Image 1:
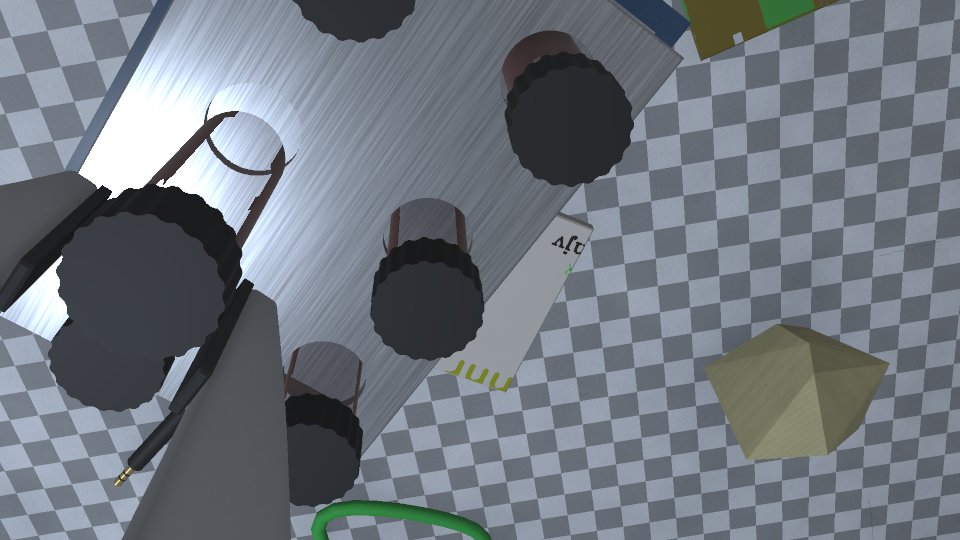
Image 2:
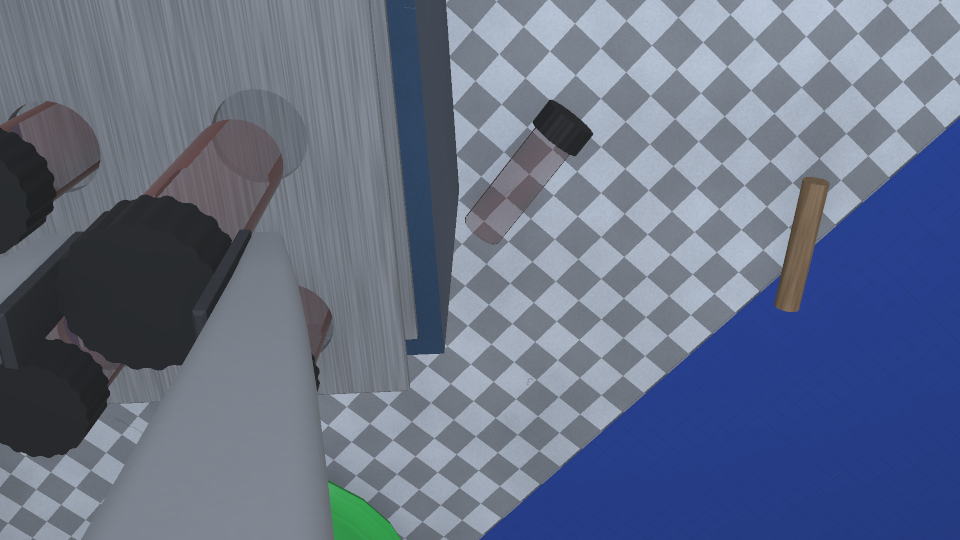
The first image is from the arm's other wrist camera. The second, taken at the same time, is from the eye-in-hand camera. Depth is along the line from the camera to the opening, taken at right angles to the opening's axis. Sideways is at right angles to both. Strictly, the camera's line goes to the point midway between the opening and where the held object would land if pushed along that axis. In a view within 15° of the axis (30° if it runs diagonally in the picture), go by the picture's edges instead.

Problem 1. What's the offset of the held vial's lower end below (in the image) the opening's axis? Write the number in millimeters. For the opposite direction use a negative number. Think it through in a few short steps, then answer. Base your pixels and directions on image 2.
Tip at (239, 161), opening at (259, 136)
Gap along the axis ≈ 13.7 mm
Pushed straight in, it lands at (258, 139)
Its miss has a component of 2.6 px down in the image
Scale that way ≈ 5.35 px/mm
Offset = 2.6 / 5.35 = 0.5 mm
So: 0.5
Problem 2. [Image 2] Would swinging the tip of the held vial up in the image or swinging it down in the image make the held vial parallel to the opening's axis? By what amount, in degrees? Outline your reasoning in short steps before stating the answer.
Tip at (239, 161)
50 mm back along its center line: (144, 292)
If it were straight, that would be at (128, 288)
The difference has a component of 4.1 px down in the image
At about 7.84 px/mm, that's 4.1 / 7.84 = 0.5 mm
Its tail end leans asin(0.5 / 50) = 1° that way, so its tip points up in the image
So: Down, 1°
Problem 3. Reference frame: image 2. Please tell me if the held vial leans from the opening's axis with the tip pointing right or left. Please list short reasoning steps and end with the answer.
Tip at (239, 161)
50 mm back along its center line: (144, 292)
If it were straight, that would be at (128, 288)
The difference has a component of 15.8 px right
At about 8.52 px/mm, that's 15.8 / 8.52 = 1.9 mm
Its tail end leans asin(1.9 / 50) = 2° that way, so its tip points left
So: Left
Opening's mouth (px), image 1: (253, 130)
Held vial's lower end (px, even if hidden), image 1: (241, 153)
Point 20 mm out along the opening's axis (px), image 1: (230, 168)
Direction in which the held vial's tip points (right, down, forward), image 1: [-0.03, -0.42, 0.91]
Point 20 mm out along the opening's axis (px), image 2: (230, 170)
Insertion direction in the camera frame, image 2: [0.01, -0.41, 0.91]
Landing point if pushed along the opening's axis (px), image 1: (255, 129)
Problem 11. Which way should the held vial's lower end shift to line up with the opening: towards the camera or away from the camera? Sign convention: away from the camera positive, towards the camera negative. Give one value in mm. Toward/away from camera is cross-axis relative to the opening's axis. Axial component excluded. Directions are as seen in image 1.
0.5
